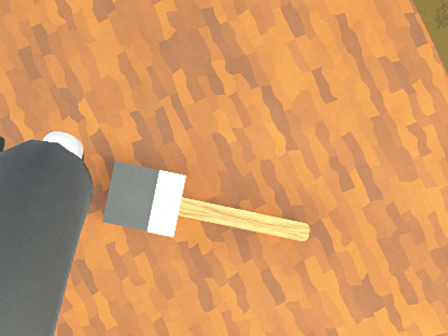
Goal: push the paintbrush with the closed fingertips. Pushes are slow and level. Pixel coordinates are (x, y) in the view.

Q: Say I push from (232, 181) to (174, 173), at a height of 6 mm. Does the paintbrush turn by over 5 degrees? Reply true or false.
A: true
